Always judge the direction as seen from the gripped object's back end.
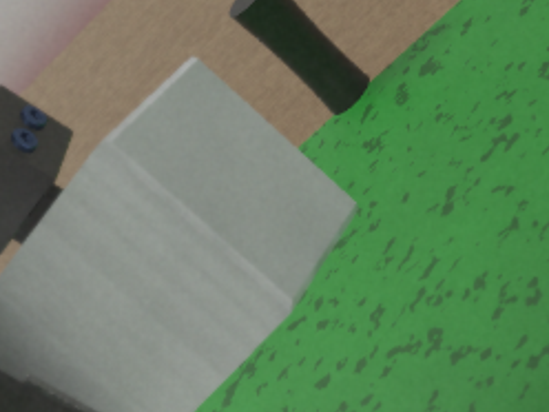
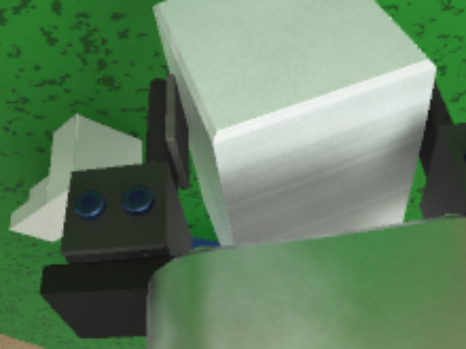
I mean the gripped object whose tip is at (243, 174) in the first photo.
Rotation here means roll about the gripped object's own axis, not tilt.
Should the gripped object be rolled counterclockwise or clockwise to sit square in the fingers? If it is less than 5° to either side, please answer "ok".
clockwise
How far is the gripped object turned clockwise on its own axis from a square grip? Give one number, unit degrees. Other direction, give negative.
-16
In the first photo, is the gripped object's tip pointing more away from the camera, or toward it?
toward
